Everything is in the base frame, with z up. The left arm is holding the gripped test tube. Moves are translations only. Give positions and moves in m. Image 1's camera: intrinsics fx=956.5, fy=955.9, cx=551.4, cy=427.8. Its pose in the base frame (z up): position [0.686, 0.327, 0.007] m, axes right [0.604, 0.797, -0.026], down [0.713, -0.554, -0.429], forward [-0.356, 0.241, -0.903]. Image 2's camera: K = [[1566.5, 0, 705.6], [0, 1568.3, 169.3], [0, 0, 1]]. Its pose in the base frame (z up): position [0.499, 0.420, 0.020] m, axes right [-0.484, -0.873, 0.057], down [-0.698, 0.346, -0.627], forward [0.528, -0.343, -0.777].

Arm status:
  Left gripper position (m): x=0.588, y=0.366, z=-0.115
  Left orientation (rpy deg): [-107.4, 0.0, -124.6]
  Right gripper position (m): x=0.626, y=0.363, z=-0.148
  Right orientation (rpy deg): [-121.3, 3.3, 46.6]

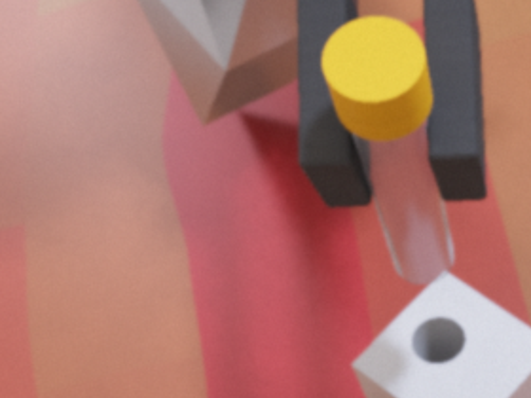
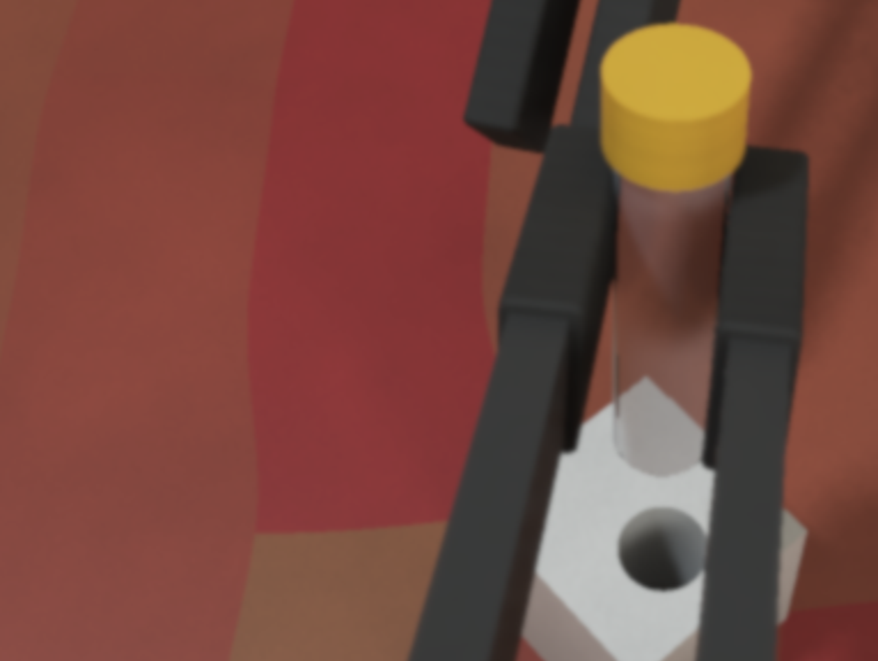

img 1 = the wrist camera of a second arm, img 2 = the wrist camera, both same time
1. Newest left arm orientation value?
[-107.4, 0.0, -124.6]
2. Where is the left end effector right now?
x=0.588, y=0.366, z=-0.115
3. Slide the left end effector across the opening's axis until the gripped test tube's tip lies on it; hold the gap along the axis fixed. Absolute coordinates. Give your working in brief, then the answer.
Now at x=0.588, y=0.366, z=-0.115
Move by x=0.000, y=-0.001, z=0.000
x: 0.588 + 0.000 = 0.588
y: 0.366 - 0.001 = 0.365
z: -0.115 + 0.000 = -0.115
=> x=0.588, y=0.365, z=-0.115
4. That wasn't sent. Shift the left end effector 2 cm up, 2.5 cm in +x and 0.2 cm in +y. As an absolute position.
x=0.613, y=0.368, z=-0.095
